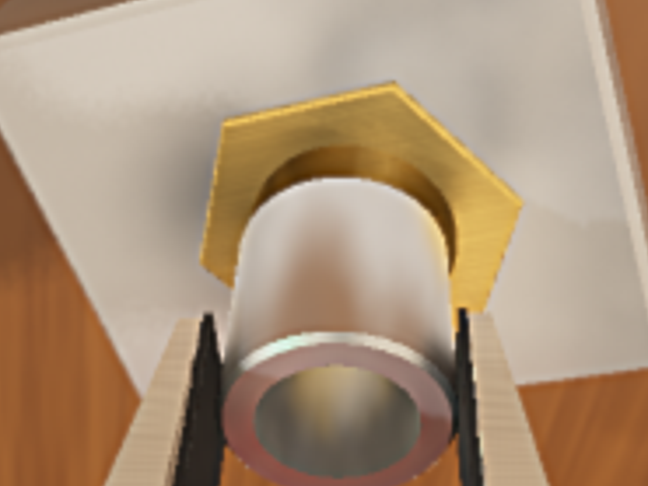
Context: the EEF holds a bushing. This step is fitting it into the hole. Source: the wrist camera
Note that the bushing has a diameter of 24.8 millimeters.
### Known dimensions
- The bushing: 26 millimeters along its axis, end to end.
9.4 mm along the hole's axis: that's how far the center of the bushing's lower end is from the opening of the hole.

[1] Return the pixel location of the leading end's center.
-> (343, 261)
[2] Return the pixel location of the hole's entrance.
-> (353, 236)
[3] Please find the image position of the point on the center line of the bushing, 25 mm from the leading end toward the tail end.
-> (337, 420)
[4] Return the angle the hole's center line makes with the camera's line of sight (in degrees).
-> 35°
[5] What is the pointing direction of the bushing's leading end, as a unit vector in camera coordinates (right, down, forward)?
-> [0.00, -0.63, 0.78]
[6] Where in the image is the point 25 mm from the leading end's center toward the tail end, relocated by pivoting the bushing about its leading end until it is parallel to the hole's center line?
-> (302, 401)
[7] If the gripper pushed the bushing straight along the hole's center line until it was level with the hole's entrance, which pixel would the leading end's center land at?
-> (355, 219)
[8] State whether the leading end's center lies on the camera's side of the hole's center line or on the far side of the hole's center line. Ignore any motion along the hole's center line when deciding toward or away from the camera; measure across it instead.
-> camera's side
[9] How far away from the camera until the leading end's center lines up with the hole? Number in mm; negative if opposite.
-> 2.7
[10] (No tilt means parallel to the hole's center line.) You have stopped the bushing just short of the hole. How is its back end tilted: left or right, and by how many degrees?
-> Right, 9°
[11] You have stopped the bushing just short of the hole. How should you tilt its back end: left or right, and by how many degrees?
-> Left, 9°
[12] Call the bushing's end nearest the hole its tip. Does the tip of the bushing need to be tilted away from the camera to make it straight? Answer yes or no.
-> yes
